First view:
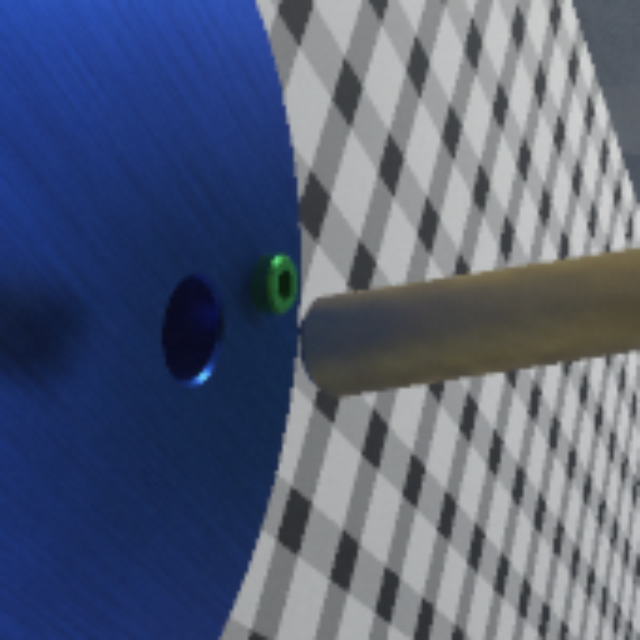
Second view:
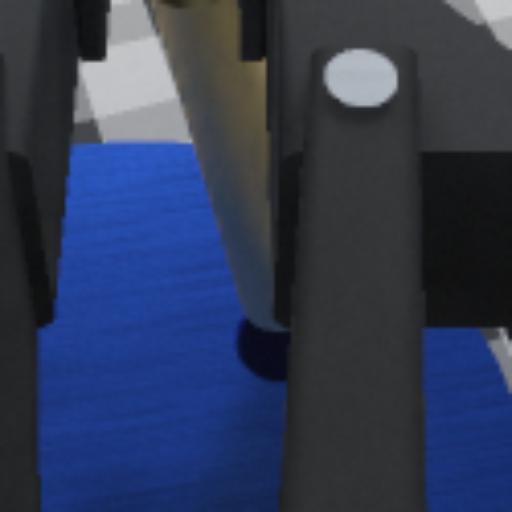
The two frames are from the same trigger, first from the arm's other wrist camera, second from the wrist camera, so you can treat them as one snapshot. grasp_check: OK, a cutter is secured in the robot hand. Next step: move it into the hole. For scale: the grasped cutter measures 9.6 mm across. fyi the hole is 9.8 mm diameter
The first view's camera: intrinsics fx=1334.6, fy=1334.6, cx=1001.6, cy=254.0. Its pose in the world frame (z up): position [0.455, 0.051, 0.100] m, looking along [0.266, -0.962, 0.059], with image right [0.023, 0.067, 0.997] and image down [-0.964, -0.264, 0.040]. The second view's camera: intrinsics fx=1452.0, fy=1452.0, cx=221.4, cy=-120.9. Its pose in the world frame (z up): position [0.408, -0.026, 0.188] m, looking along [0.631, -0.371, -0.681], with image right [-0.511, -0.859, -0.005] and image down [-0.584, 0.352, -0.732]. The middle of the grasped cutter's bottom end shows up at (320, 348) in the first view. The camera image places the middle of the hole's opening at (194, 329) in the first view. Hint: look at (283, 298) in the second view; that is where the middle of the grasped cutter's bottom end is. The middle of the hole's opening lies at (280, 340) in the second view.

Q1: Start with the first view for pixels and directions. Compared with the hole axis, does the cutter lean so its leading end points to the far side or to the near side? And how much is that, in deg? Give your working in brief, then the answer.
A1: If it were straight, the cutter would be seen about 67° from end-on
It's seen about 63° from end-on
Its tail end leans 67 - 63 = 4° to the near side, so its leading end points to the far side
Final answer: far side, 4°

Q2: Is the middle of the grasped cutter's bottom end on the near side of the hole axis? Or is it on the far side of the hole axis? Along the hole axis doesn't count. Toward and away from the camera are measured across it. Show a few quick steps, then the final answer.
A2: The first view: leading end at (320, 348), hole at (194, 329)
The second view: leading end at (283, 298), hole at (280, 340)
Let g be the gap along the axis, d the offset away from the first view's camera, and s the offset downward in the first view
s ≈ 1.4 mm
In the first view it looks 10.1 mm out along the axis: 0.89 g + 0.46 d = 10.1
In the second view it looks 0.2 mm across the axis (right is positive): 0.7 d + 0.71 s = 0.2
Solving: g = 11.9 mm, d = -1.1 mm
Final answer: near side

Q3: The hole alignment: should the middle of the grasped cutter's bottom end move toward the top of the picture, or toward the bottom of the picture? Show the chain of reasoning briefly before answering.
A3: Leading end at (320, 348), hole at (194, 329)
Gap along the axis ≈ 12.0 mm
Pushed straight in, it lands at (187, 344)
Its miss has a component of 14.6 px toward the bottom of the picture
Scale that way ≈ 10.82 px/mm
Offset = 14.6 / 10.82 = 1.3 mm
Final answer: up

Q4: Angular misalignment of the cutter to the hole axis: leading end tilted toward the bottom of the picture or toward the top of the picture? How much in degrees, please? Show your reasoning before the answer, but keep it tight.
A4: Leading end at (320, 348)
20 mm back along its center line: (533, 315)
If it were straight, that would be at (539, 356)
The difference has a component of 40.2 px toward the top of the picture
At about 10.74 px/mm, that's 40.2 / 10.74 = 3.7 mm
Its tail end leans asin(3.7 / 20) = 11° that way, so its leading end points toward the bottom of the picture
Final answer: down, 11°

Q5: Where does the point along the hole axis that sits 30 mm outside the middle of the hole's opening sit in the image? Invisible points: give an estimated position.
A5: (522, 341)

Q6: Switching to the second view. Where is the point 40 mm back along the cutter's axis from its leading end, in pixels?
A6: (215, 40)

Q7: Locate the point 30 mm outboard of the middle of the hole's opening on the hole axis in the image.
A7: (286, 190)

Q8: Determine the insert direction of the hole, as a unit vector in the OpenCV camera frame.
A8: [0.01, 0.73, 0.68]

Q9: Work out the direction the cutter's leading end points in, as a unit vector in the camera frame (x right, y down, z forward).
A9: [0.19, 0.78, 0.60]

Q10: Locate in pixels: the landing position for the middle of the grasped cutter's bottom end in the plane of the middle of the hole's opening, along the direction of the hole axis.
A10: (281, 354)

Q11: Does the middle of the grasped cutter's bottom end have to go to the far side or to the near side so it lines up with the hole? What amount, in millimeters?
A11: far side, 1.7 mm
